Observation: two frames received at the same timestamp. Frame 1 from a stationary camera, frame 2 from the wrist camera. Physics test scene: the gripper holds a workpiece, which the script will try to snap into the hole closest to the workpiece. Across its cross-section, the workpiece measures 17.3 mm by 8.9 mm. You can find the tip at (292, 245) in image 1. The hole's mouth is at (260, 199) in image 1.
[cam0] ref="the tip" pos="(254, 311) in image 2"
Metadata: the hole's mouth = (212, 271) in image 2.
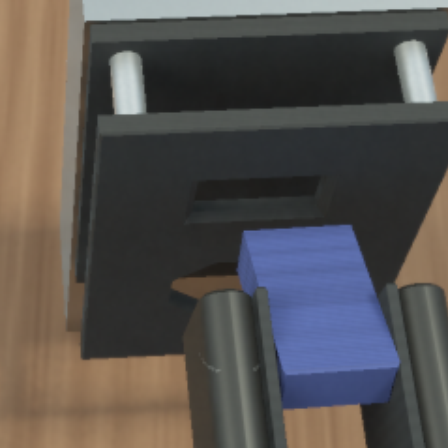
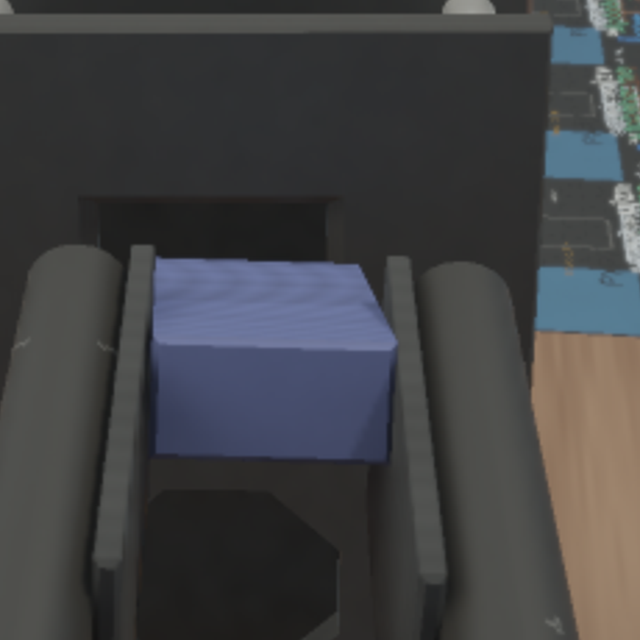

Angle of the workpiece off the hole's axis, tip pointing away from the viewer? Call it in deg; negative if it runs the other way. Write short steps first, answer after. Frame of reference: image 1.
If it were straight, the workpiece would be seen about 66° from end-on
It's seen about 49° from end-on
Its rear end leans 66 - 49 = 17° toward the viewer, so its tip points away from the viewer
So: 17
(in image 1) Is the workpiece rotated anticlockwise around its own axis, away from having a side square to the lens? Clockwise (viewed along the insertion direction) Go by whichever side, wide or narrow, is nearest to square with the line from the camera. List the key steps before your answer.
Across its tip, its midline runs from (242, 248) to (342, 242)
Square to the camera, that would run from (243, 259) to (342, 230)
So it's rolled about 19° clockwise
So: no
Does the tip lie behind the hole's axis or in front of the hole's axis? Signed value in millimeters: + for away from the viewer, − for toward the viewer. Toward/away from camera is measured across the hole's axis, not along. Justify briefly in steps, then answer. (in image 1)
Image 1: tip at (292, 245), hole at (260, 199)
Image 2: tip at (254, 311), hole at (212, 271)
Let g be the gap along the axis, d the offset away from image 1's camera, and s the offset to the right in image 1
s ≈ 4.1 mm
In image 1 it looks 7.7 mm out along the axis: 0.9 g + 0.44 d = 7.7
In image 2 it looks 3.1 mm out along the axis: 0.5 g + 0.84 d - 0.22 s = 3.1
Solving: g = 8.8 mm, d = -0.5 mm
So: -0.5
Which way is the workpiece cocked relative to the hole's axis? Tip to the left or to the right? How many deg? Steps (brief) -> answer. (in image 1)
Tip at (292, 245)
20 mm back along its center line: (324, 344)
If it were straight, that would be at (311, 366)
The difference has a component of 15.3 px to the right
At about 6.71 px/mm, that's 15.3 / 6.71 = 2.3 mm
Its rear end leans asin(2.3 / 20) = 7° that way, so its tip points to the left
So: 7 deg left
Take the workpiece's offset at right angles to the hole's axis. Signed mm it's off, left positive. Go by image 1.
-4.1 mm
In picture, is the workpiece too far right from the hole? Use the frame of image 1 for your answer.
Yes
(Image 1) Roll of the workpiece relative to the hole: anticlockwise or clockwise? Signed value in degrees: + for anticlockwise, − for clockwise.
-3
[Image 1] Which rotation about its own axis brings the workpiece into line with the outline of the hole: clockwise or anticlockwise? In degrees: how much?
3 deg anticlockwise
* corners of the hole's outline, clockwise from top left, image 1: (199, 184), (329, 179), (317, 214), (192, 219)
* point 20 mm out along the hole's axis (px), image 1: (276, 315)
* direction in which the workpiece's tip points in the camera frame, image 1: [-0.12, -0.60, 0.79]
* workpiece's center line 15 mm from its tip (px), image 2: (263, 355)
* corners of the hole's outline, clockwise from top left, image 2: (94, 210), (328, 210), (327, 331), (99, 330)
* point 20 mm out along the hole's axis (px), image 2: (204, 396)
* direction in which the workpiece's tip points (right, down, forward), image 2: [-0.02, -0.06, 1.00]
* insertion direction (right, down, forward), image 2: [0.03, -0.37, 0.93]
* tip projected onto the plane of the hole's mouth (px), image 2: (255, 259)
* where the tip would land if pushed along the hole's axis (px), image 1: (285, 195)
